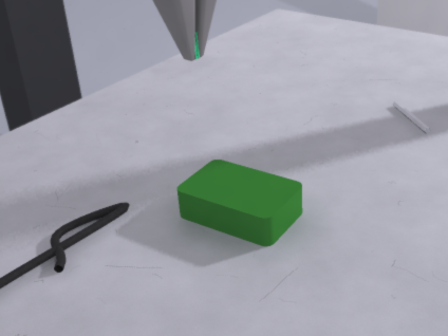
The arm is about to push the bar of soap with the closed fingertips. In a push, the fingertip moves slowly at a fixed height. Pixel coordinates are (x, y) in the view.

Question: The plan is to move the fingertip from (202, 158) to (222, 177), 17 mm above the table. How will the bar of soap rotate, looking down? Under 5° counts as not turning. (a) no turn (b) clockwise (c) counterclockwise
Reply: a
